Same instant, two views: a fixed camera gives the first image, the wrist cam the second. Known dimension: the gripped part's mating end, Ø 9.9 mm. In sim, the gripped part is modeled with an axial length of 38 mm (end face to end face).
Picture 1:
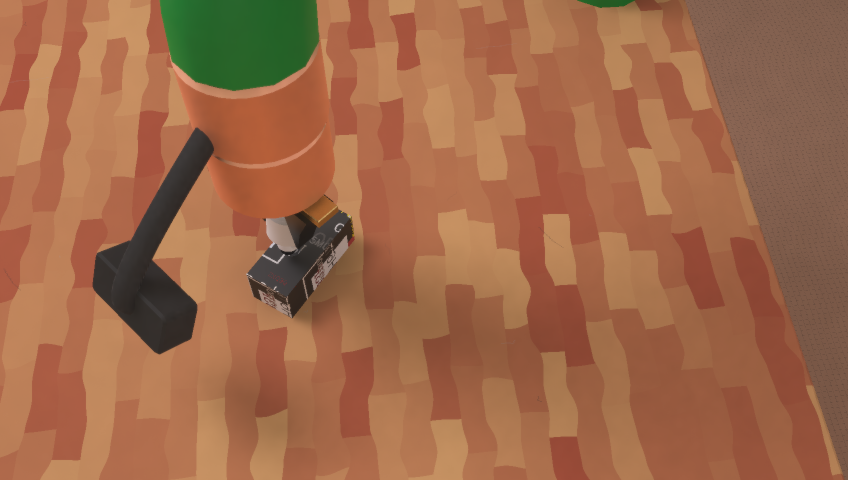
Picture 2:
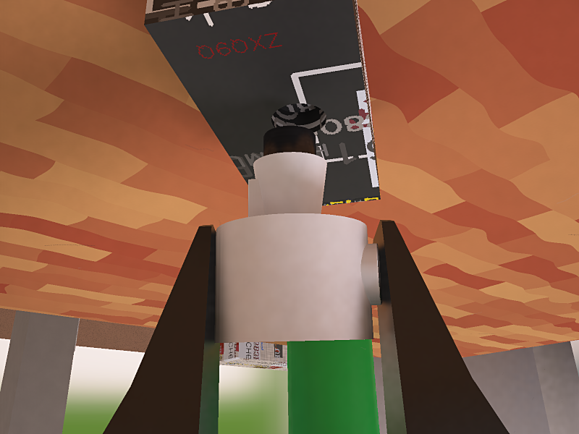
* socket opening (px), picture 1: (292, 249)
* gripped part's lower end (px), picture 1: (287, 249)
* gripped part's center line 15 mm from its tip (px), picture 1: (288, 233)
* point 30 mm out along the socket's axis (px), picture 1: (286, 222)
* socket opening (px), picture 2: (299, 120)
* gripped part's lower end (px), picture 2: (289, 135)
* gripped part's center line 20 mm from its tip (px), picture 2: (291, 240)
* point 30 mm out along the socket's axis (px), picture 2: (303, 261)
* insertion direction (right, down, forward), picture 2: [-0.02, -0.91, 0.41]
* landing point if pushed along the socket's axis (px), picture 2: (288, 107)
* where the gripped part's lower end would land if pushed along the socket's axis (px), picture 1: (289, 255)
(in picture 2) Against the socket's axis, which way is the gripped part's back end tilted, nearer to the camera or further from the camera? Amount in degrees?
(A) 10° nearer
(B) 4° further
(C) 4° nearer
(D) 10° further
D
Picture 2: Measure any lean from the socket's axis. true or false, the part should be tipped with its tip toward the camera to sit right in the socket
false
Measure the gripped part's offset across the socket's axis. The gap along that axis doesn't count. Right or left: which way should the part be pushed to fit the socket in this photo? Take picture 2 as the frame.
It should be pushed to the right.
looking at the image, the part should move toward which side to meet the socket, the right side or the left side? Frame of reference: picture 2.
the right side
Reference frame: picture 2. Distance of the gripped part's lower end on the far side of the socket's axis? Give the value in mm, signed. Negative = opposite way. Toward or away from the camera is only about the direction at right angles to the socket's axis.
-4.5
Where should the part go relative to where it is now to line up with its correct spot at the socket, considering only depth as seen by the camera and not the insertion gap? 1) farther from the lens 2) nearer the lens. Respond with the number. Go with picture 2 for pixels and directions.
1
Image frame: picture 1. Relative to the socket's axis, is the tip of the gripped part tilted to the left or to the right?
left
